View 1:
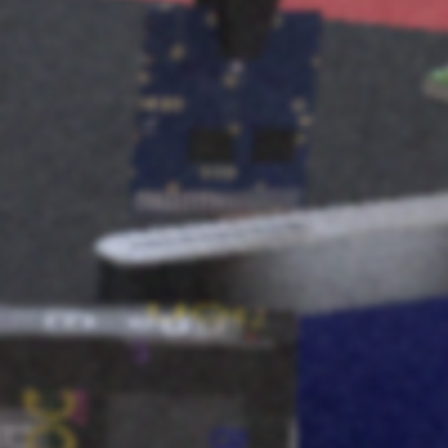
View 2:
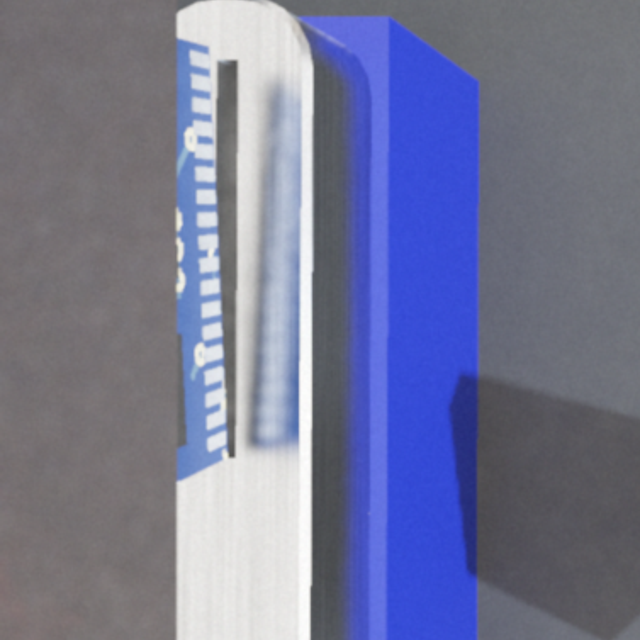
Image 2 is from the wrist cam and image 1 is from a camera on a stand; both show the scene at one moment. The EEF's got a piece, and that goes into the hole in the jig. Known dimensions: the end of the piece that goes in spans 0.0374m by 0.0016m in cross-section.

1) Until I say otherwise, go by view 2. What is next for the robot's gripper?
Tilt the piece's rear end 6° toward the top of the picture and 4° away from the viewer, pivoting on its leading end. Move the piece 1.0 mm away from the viewer. Then push it straight in.
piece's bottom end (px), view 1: (217, 210)
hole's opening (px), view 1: (218, 235)
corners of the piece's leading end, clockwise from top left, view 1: (128, 210), (299, 208), (303, 210), (131, 212)
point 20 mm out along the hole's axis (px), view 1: (220, 139)
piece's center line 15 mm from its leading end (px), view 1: (224, 136)
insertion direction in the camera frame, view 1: [-0.05, 0.94, 0.34]
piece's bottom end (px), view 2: (210, 255)
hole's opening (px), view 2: (226, 258)
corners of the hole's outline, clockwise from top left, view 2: (216, 59), (238, 59), (236, 458), (213, 458)
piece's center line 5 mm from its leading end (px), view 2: (184, 258)
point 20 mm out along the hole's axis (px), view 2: (100, 244)
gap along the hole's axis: 5.0 mm
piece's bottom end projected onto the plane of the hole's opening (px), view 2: (237, 258)
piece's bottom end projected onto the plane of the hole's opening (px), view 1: (216, 234)
